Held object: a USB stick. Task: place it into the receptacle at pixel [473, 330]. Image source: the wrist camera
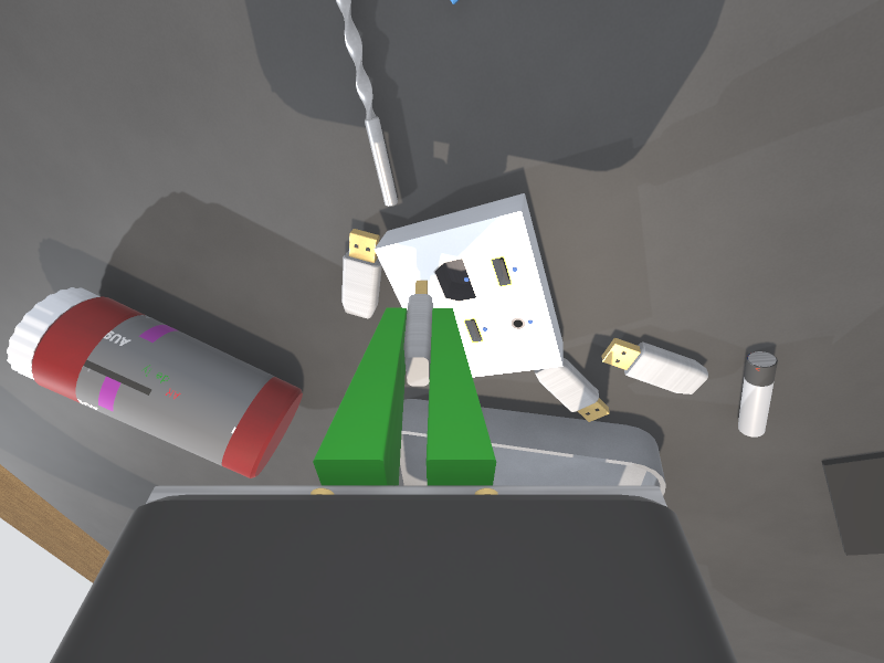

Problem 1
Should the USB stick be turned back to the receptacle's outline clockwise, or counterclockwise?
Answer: counterclockwise
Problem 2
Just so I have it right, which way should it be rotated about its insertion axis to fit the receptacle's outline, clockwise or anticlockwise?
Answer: Anticlockwise
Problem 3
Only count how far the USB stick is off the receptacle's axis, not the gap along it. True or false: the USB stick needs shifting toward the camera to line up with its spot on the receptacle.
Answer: False
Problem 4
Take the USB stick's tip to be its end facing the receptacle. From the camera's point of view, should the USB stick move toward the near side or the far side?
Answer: Toward the far side.
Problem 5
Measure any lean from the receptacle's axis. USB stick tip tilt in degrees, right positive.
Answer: -13
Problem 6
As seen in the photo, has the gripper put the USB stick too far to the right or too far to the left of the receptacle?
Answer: It has put it too far to the left.
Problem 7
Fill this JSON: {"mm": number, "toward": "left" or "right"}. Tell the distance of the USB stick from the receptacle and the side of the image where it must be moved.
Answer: {"mm": 25.4, "toward": "right"}
